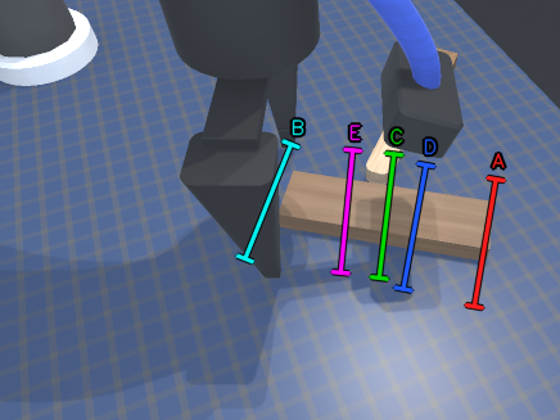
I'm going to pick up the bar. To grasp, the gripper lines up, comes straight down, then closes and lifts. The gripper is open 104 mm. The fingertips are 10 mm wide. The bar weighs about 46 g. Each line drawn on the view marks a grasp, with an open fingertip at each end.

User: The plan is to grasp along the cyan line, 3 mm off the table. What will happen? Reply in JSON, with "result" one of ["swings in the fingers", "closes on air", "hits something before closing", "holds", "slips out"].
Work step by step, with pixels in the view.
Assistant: Open fingertips: (245, 258) and (291, 144)
Way in: clear.
Between the pads: nothing. They close 8 mm to the side of it.
Answer: {"result": "closes on air"}
